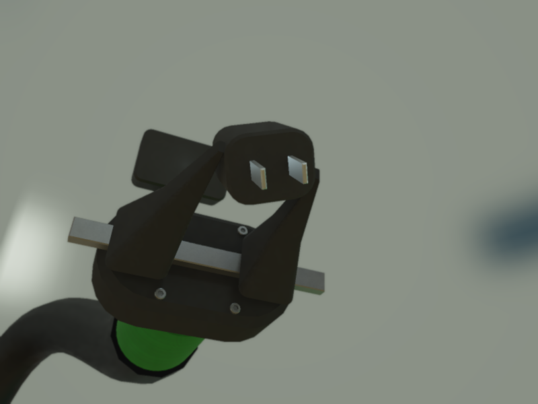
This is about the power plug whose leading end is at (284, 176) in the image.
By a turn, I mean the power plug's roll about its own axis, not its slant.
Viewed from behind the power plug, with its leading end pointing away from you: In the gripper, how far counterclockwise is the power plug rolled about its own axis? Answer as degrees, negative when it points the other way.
-22

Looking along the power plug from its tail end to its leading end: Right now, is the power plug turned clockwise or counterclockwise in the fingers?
Clockwise

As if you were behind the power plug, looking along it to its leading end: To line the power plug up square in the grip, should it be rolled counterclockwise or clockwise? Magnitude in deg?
22° counterclockwise

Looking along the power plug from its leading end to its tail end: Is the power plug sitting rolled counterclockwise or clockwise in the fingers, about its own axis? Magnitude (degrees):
22° counterclockwise
